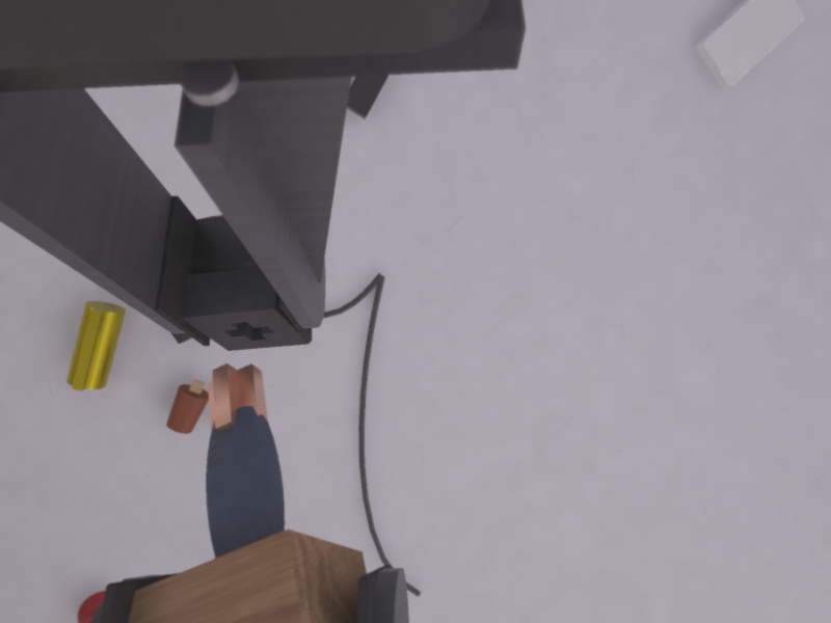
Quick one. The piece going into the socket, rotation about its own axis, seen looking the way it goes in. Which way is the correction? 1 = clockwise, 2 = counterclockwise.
1
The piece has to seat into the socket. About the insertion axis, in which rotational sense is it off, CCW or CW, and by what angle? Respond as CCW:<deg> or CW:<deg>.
CCW:8.7
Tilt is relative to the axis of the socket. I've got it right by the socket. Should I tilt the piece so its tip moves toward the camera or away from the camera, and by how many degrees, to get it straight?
Tip toward the camera, 16.1°
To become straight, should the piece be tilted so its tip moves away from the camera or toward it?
It should be tilted so its tip moves toward the camera.
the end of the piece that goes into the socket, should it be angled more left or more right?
right
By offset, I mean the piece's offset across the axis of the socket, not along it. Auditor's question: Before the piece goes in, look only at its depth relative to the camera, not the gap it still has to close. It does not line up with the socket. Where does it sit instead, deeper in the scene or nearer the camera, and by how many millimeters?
Nearer the camera, 10.9 mm
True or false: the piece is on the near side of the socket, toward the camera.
True
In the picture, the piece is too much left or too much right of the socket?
Too much left
